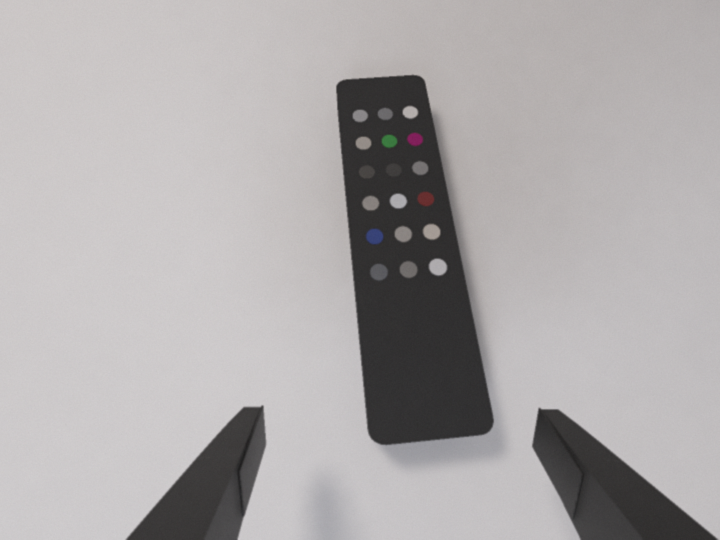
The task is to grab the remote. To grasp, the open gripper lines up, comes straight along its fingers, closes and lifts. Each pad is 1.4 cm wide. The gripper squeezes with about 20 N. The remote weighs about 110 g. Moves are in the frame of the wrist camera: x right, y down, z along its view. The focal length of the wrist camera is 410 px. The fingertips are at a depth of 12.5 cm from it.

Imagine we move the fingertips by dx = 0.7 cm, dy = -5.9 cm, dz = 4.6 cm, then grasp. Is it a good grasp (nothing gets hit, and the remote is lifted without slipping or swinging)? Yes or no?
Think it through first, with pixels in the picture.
Open fingertips: (306, 240) and (503, 242)
Their height above the table: 1.7 cm
Way in: clear.
The fingers overlap it by 0.7 cm from their tips.
Width at the pads: 4.5 cm
Once gripped, the pads press on it about 10° from head-on.
Weight: about 110 g
Center of mass: (399, 235)
The pads can hold that.
Answer: Yes

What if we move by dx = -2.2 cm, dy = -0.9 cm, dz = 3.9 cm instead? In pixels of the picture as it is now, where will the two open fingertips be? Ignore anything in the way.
(232, 364) and (437, 366)

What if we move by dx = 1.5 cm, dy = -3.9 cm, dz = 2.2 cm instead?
(321, 293) and (550, 295)
